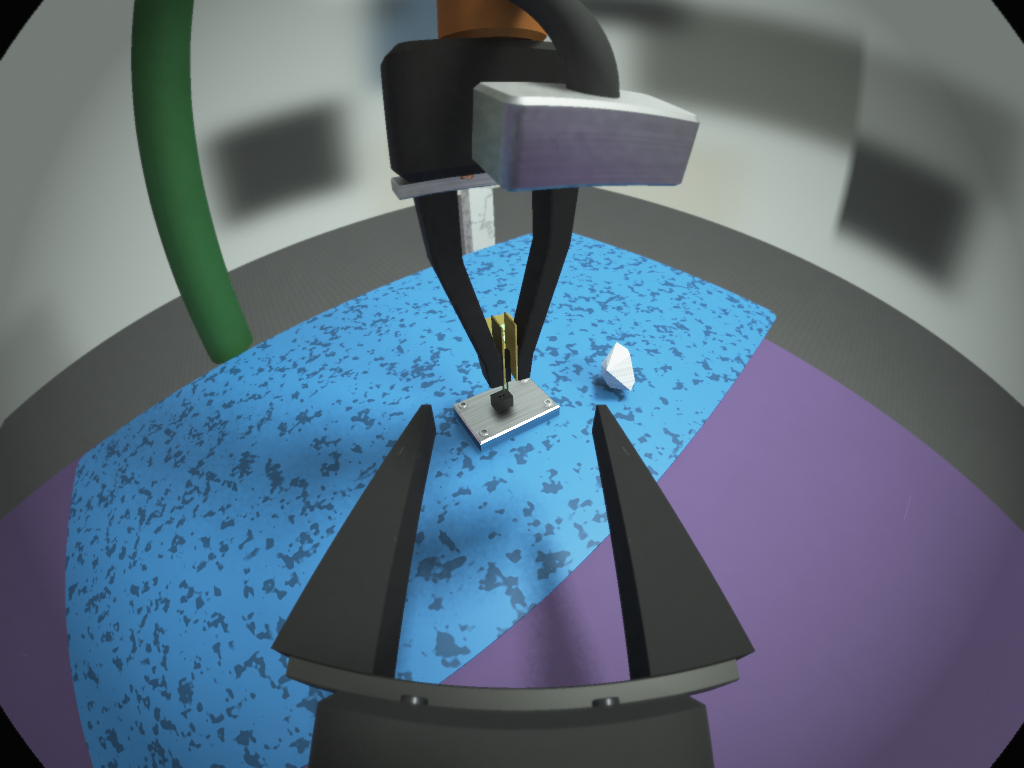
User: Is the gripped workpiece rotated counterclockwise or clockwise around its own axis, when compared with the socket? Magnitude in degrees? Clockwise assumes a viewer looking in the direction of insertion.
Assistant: Unclear from this view: somewhere between 52 degrees clockwise and 7 degrees counterclockwise. A closer look or another angle would help.
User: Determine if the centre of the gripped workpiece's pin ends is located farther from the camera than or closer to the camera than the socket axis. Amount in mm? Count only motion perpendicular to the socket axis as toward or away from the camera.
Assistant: Closer, 5 mm
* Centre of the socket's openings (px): (501, 395)
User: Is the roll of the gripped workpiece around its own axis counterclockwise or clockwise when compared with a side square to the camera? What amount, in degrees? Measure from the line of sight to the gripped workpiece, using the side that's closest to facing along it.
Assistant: Can't tell exactly from this view: probably between 29 degrees clockwise and 31 degrees counterclockwise. I'd look again from closer, or from another side.
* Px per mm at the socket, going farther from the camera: 1.1
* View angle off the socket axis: 48 degrees
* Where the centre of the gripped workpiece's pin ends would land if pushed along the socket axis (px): (506, 401)
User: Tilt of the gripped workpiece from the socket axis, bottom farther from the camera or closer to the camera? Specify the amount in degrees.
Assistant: Can't tell exactly from this view: somewhere between 30 degrees closer and 24 degrees farther. A closer look or another angle would help.
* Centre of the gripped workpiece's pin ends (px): (505, 390)
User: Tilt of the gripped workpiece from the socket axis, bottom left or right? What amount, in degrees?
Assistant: Unclear from this view: somewhere between 36 degrees left and 5 degrees right. I'd look again from closer, or from another side.
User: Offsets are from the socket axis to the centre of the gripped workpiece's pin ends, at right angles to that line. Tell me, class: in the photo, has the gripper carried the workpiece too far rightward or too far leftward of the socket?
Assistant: It has carried it too far rightward.
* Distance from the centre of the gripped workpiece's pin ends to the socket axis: 6 mm
